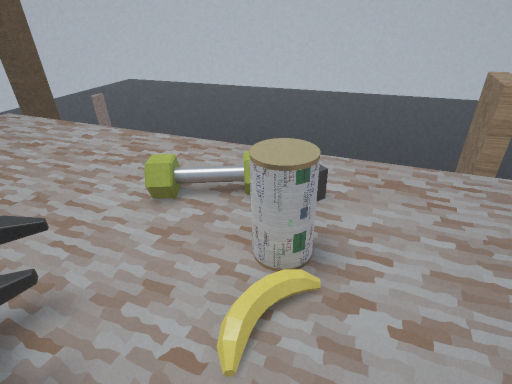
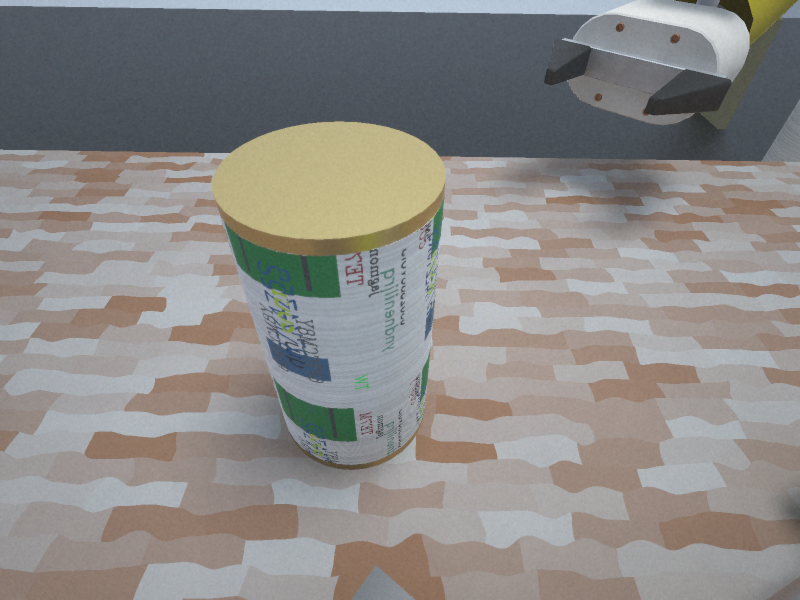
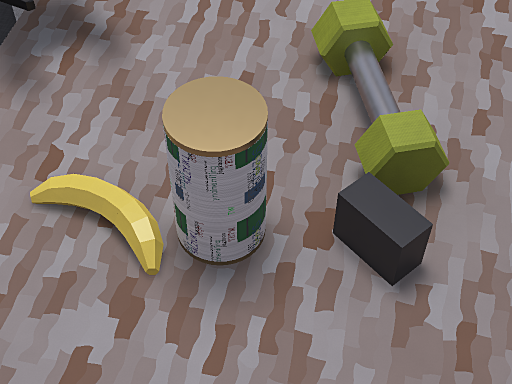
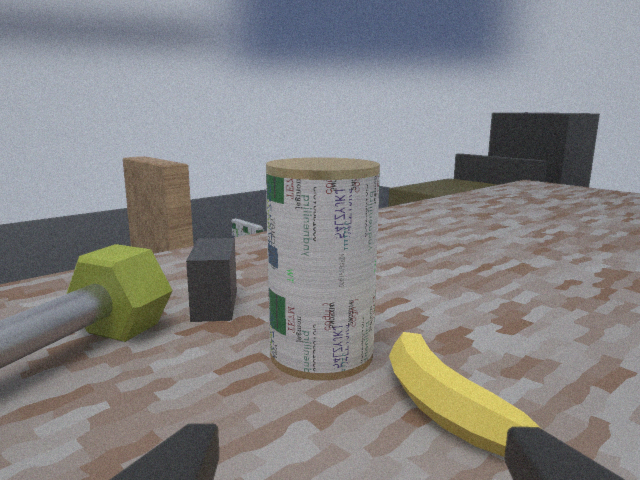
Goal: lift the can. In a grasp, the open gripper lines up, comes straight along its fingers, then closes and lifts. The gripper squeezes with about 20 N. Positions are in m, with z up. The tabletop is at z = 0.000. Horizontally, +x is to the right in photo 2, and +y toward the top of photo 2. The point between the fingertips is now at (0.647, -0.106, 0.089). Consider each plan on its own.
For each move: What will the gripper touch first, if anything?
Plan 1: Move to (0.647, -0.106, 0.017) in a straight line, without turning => The table
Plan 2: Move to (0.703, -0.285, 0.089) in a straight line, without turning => Nothing
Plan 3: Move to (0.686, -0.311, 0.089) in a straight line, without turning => Nothing
